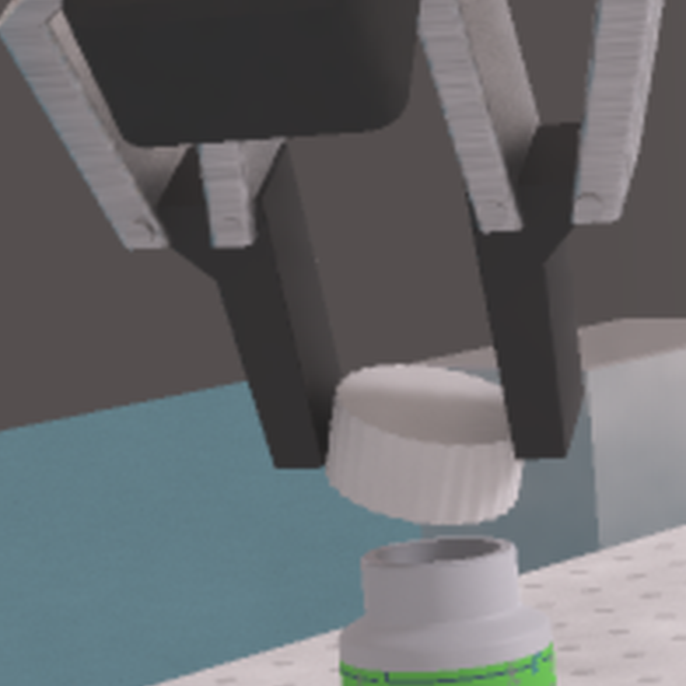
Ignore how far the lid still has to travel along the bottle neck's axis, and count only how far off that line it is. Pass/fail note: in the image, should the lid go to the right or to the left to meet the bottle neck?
To the right

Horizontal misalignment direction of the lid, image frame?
left

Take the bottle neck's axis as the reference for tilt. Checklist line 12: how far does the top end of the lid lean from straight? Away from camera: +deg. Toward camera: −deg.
-16°

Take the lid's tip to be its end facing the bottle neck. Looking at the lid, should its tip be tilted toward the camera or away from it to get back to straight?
toward

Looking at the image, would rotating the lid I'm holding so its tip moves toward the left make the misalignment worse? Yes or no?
Yes

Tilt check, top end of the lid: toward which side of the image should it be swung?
Left
